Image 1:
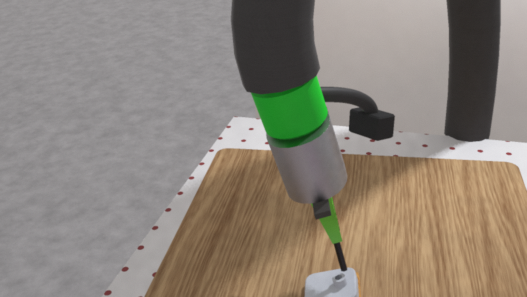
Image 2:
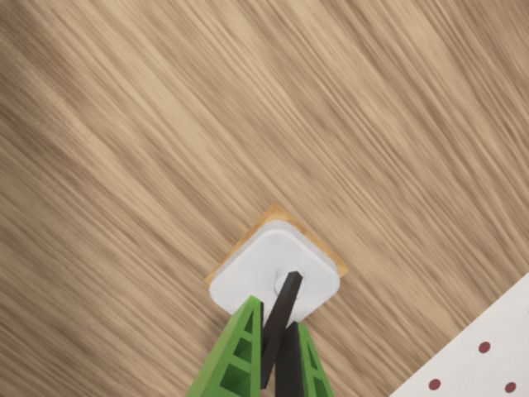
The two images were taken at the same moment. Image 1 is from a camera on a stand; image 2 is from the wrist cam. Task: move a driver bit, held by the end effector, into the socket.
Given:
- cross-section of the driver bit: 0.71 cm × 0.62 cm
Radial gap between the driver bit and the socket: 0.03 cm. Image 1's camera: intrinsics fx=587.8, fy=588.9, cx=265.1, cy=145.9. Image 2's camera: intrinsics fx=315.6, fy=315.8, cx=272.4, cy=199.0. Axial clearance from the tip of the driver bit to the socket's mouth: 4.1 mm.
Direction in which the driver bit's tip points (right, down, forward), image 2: [0.24, -0.19, 0.95]
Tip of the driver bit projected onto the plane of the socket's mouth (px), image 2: x=294, y=272
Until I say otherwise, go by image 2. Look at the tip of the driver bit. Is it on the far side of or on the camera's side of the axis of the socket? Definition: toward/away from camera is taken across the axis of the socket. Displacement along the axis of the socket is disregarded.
Camera's side
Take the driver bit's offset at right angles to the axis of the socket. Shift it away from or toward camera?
Away
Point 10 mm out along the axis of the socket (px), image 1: x=335, y=269
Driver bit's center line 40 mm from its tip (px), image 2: x=271, y=336
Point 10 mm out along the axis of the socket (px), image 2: x=290, y=303
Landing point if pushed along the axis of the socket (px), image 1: x=345, y=273
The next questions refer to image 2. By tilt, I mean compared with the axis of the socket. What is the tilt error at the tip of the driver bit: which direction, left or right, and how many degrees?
Right, 11°
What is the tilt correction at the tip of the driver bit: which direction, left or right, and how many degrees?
Left, 11°
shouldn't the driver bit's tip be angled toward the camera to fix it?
yes
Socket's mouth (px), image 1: x=338, y=277
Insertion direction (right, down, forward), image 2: [0.05, -0.37, 0.93]
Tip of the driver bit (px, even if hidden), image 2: x=295, y=277
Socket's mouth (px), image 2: x=290, y=287
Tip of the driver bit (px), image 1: x=344, y=270
